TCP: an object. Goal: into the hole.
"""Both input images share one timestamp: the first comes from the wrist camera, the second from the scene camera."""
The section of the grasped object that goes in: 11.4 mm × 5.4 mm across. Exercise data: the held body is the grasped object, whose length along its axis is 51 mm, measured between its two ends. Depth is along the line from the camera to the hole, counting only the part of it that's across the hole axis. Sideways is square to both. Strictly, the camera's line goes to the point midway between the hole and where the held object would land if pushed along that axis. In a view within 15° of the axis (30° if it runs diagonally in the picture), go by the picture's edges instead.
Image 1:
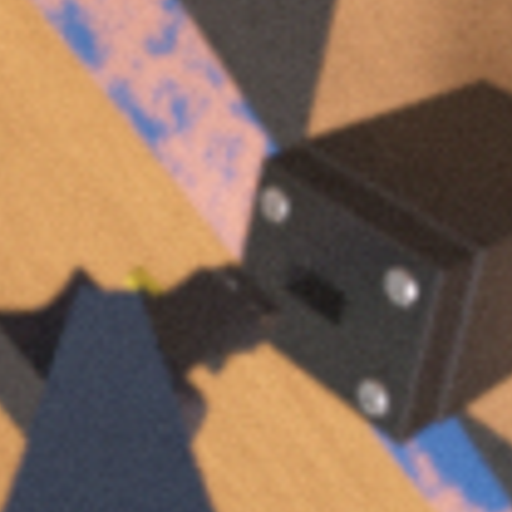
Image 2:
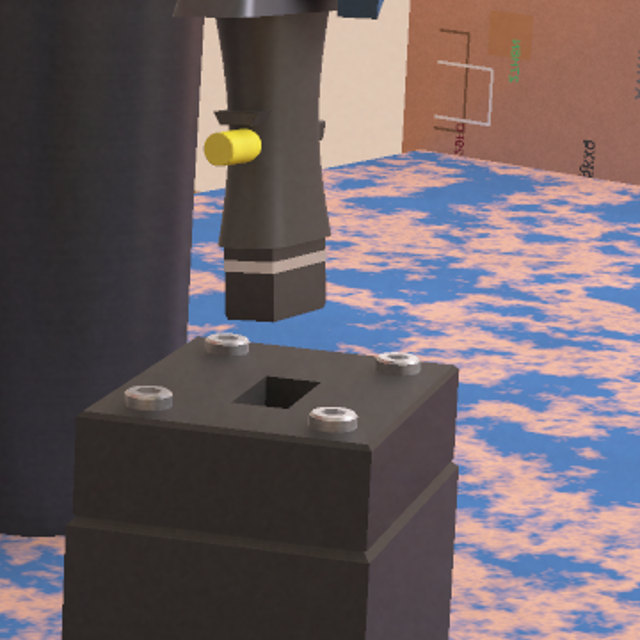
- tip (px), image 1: [251, 297]
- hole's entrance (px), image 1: [314, 291]
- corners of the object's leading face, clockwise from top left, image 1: [233, 261], [283, 307], [270, 333], [221, 286]
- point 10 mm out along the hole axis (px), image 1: [275, 310]
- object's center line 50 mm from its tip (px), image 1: [32, 395]
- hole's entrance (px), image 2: [276, 392]
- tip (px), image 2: [276, 313]
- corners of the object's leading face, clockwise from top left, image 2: [227, 319], [278, 305], [323, 308], [274, 322]
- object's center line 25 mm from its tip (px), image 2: [273, 64]
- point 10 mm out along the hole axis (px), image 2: [281, 296]
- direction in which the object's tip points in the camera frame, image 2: [0.00, 1.00, 0.09]
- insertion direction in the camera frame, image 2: [-0.06, 0.98, 0.17]
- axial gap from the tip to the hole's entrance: 9.4 mm
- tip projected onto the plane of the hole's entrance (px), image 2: [272, 405]
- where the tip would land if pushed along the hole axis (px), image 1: [287, 280]
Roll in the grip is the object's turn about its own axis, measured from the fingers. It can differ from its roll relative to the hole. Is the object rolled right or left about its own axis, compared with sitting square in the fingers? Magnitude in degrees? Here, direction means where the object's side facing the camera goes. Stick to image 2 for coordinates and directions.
left, 25°
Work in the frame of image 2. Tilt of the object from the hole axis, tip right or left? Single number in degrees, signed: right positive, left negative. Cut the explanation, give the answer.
+3
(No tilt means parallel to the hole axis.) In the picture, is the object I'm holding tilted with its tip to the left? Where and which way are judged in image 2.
No
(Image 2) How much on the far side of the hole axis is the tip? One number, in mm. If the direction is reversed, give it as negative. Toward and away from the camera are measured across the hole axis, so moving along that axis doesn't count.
-5.3
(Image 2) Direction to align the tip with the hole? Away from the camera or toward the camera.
away
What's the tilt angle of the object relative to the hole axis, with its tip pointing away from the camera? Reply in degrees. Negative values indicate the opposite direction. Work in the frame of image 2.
-5
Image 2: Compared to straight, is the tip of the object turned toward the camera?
Yes
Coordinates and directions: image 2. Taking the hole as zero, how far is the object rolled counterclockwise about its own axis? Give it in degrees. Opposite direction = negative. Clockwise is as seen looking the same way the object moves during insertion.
-11
